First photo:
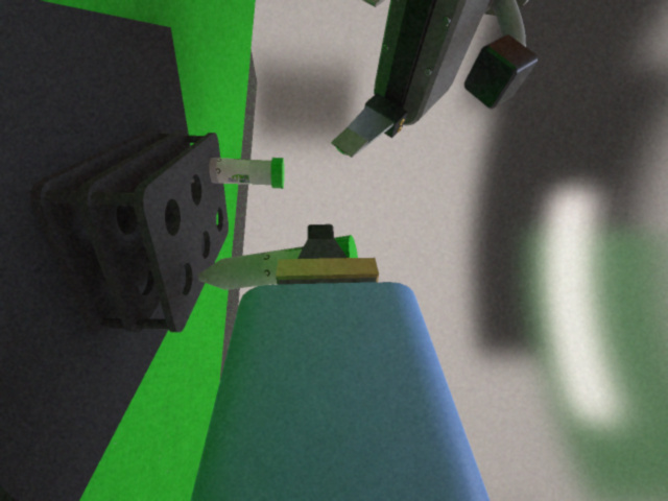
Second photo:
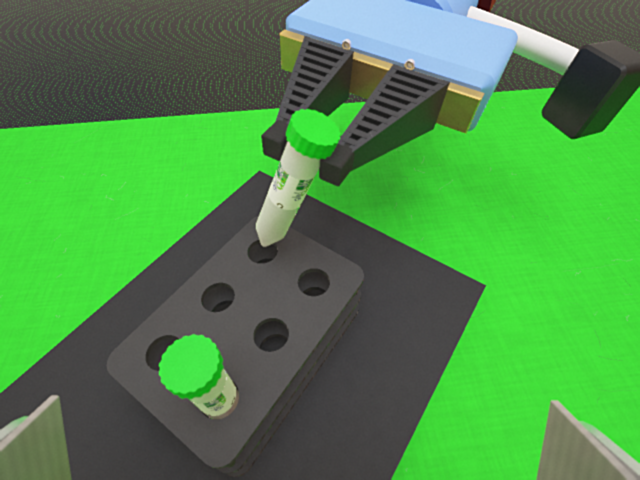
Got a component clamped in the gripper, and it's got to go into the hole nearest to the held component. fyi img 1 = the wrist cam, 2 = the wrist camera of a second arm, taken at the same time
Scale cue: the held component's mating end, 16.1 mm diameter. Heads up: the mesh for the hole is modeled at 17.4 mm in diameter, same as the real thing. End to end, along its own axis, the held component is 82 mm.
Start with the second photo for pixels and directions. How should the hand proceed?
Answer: Tilt the component's back end 20.3 degrees left and 6.6 degrees away from the camera, pivoting on its tip. Shift the component 1.9 mm left and 1.0 mm away from the camera. Then guide it straight in.
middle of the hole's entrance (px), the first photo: (186, 279)
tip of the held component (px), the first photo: (200, 277)
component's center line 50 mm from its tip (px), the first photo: (289, 265)
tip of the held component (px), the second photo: (264, 243)
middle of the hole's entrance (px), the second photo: (262, 250)
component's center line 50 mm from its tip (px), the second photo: (291, 182)
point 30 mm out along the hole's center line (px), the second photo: (254, 216)
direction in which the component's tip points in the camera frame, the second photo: [-0.36, 0.55, 0.75]
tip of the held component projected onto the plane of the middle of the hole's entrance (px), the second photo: (266, 251)
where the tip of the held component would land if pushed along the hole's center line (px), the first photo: (185, 277)
